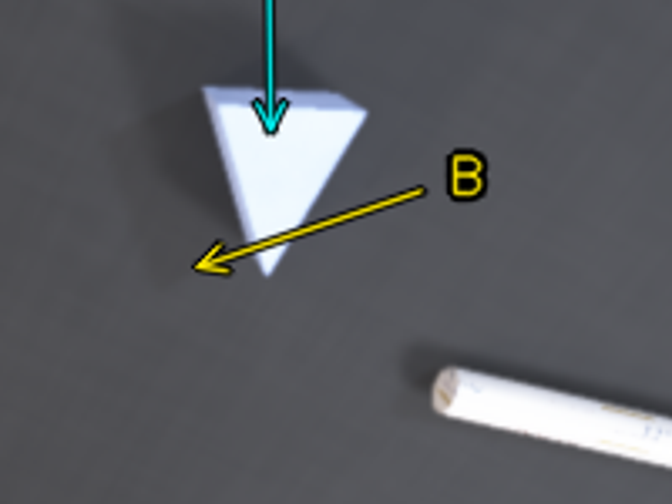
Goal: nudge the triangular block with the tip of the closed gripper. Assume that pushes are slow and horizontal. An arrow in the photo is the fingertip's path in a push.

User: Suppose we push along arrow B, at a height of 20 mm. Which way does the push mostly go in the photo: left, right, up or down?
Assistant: left

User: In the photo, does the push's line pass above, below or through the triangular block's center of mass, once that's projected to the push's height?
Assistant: Below it

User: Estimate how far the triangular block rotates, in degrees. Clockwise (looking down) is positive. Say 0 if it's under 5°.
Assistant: 32
